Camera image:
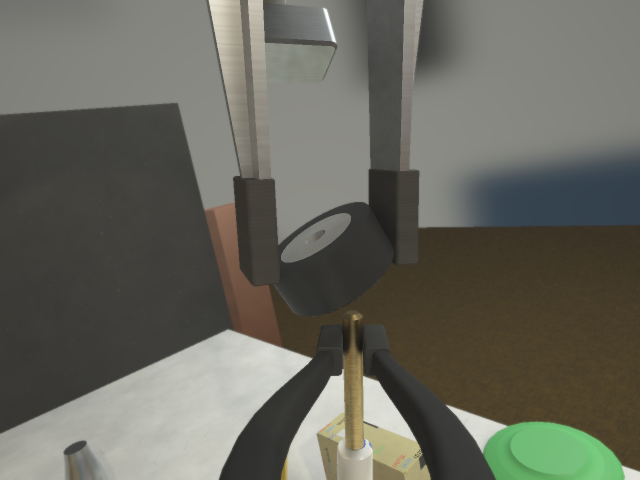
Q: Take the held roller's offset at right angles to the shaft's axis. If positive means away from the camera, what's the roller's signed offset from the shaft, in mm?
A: +8.6 mm
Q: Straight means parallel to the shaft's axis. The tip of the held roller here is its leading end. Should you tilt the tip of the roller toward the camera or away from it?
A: toward
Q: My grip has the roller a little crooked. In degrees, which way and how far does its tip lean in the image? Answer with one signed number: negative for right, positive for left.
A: -29°
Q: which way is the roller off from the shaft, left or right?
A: left
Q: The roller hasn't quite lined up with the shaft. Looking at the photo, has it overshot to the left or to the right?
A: It has overshot to the left.
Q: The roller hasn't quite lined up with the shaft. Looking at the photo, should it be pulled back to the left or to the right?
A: It should be pulled back to the right.
